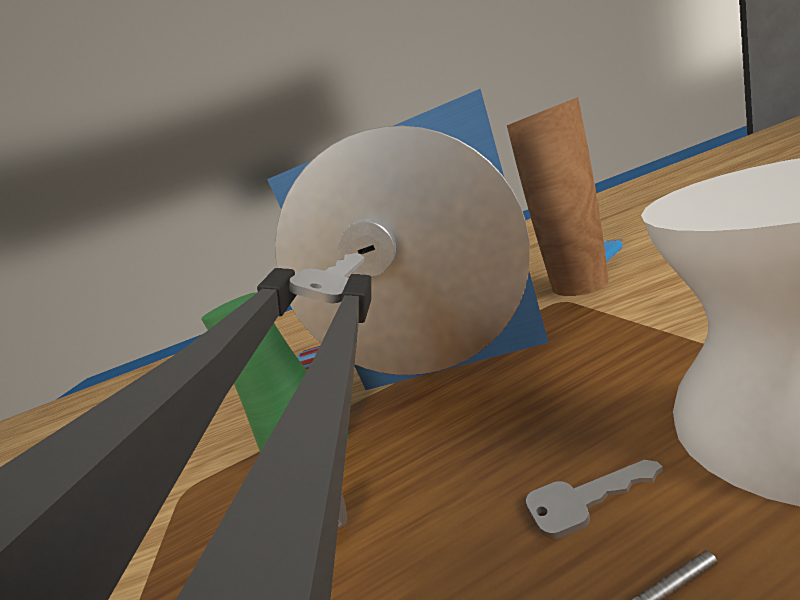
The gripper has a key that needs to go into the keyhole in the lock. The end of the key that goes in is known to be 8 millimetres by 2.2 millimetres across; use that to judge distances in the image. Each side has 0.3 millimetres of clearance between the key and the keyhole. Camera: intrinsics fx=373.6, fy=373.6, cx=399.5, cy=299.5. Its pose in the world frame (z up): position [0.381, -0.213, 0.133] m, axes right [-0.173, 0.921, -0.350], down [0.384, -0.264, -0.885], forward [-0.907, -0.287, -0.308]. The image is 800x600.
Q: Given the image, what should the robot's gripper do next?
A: Tilt the key's rear end 4 degrees right, pivoting on its tip. Roll it 33 degrees counterclockwise, as seen from its rear end. Shift the key 0.11 cm right and 0.10 cm toward the bottom of the picture. Then slide it straight in.
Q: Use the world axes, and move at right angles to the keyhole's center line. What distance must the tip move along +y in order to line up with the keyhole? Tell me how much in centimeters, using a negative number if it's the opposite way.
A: 0.06
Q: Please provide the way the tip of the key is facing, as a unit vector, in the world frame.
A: [-1.00, 0.00, -0.04]
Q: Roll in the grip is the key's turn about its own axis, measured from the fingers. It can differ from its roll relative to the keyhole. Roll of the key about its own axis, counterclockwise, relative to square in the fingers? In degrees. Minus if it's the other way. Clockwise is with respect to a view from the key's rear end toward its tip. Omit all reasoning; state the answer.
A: -9
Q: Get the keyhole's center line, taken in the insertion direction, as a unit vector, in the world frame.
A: [-1.00, -0.07, 0.00]
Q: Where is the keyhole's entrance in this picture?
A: (366, 250)
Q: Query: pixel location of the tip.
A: (357, 255)
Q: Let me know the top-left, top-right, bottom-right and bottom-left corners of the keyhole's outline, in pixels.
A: (357, 250), (373, 244), (375, 249), (359, 255)
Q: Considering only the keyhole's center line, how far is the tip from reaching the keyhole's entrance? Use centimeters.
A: 1.50 cm
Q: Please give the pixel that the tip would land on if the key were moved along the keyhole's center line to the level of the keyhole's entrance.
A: (364, 247)
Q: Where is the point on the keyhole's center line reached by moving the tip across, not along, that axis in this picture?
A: (359, 258)
